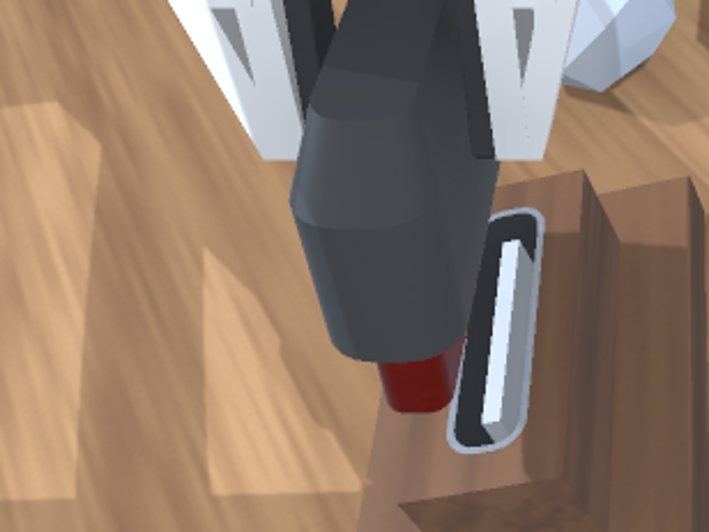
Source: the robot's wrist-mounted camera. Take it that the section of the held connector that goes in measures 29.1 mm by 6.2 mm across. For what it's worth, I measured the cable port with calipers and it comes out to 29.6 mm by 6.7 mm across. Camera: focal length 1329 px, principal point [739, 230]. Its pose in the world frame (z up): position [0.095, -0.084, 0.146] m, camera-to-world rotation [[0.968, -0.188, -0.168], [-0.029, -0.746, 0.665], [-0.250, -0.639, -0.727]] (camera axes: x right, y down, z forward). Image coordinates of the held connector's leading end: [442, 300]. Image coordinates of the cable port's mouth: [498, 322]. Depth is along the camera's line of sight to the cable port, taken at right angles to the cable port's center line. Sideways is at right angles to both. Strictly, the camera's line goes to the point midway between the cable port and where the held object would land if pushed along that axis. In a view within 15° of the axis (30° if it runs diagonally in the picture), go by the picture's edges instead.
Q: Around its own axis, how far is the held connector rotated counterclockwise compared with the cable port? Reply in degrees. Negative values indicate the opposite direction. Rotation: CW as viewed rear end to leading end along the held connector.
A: -1

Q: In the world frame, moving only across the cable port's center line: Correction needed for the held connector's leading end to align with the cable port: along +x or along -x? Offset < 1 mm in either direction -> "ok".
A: +x

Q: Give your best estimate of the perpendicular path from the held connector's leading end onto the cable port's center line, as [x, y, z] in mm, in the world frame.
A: [3.4, 1.0, 0.0]

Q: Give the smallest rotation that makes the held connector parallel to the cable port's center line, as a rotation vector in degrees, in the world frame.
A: [6, -15, 0]

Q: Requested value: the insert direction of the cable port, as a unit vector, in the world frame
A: [0.00, 0.00, -1.00]

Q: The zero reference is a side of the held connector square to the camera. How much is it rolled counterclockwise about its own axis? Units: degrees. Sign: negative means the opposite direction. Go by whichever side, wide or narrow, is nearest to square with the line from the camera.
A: -17
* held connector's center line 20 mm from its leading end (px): [408, 141]
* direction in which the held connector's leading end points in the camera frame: [0.00, 0.74, 0.68]
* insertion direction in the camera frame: [0.25, 0.64, 0.73]
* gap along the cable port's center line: 6.0 mm
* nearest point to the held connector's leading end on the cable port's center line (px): [475, 286]
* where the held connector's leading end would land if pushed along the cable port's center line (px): [466, 335]
